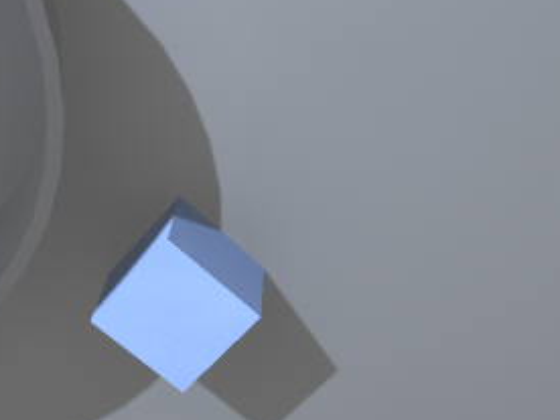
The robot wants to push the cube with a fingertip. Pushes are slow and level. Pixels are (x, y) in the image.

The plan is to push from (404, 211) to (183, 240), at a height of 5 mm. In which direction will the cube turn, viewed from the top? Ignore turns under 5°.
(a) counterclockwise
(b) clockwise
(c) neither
a
